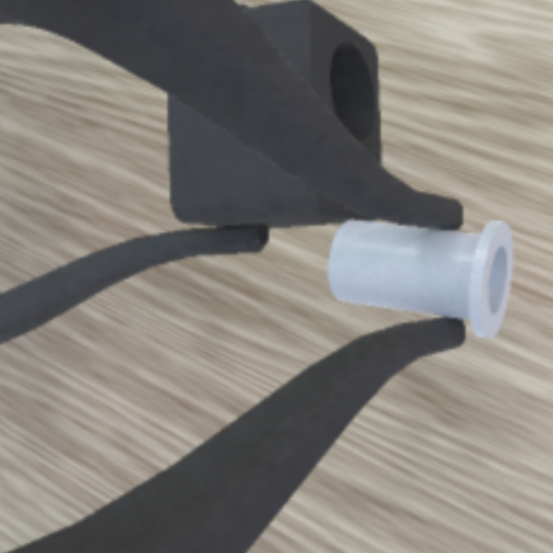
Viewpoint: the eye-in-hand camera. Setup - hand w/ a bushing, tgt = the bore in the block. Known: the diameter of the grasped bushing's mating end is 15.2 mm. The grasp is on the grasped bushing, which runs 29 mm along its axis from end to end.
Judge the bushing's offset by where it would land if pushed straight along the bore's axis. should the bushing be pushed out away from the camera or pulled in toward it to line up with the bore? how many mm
pushed out away from the camera, 13 mm

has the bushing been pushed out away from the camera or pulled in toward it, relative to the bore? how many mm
pulled in toward the camera, 13 mm

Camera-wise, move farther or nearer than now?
Farther

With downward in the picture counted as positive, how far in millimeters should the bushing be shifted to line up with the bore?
-32 mm

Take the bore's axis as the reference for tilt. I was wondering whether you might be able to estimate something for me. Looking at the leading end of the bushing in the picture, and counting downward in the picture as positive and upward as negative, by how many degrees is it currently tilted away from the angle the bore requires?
-9°

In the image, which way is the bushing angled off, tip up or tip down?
Tip up
